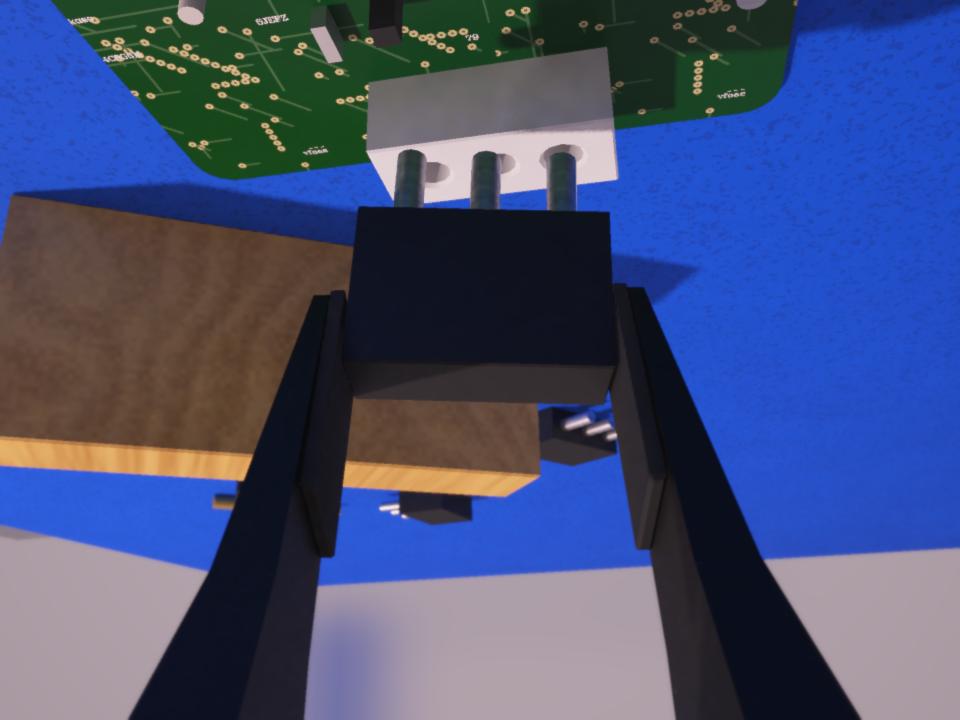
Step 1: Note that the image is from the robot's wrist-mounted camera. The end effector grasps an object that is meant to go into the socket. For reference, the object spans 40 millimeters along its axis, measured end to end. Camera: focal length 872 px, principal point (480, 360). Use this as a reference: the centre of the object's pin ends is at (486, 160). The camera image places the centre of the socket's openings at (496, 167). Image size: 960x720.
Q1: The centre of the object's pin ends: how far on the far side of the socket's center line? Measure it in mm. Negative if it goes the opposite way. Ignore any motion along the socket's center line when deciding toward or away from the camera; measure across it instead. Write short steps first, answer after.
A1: Leading end at (486, 160), socket at (496, 167)
Gap along the axis ≈ 7.6 mm
Pushed straight in, it lands at (485, 121)
Its miss has a component of 46.3 px toward the camera
Scale that way ≈ 3.47 px/mm
Offset = 46.3 / 3.47 = 13.3 mm
=> -13.3
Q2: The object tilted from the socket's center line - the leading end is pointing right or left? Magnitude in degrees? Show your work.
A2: Leading end at (486, 160)
30 mm back along its center line: (480, 324)
If it were straight, that would be at (490, 331)
The difference has a component of 9.9 px left
At about 6.8 px/mm, that's 9.9 / 6.8 = 1.5 mm
Its rear end leans asin(1.5 / 30) = 3° that way, so its leading end points right
=> 3° right
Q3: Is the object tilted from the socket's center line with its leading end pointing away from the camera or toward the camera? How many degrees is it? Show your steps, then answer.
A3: If it were straight, the object would be seen about 56° from end-on
It's seen about 51° from end-on
Its rear end leans 56 - 51 = 5° toward the camera, so its leading end points away from the camera
=> 5° away
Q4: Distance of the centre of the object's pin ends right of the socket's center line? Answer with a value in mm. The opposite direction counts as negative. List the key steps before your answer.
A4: Leading end at (486, 160), socket at (496, 167)
Gap along the axis ≈ 7.6 mm
Pushed straight in, it lands at (485, 121)
Its miss has a component of 9.5 px left
Scale that way ≈ 5.84 px/mm
Offset = 9.5 / 5.84 = 1.6 mm
=> -1.6
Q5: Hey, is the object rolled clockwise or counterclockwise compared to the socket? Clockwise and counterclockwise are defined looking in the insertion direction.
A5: Clockwise
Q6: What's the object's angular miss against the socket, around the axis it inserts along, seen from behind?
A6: 11 degrees clockwise
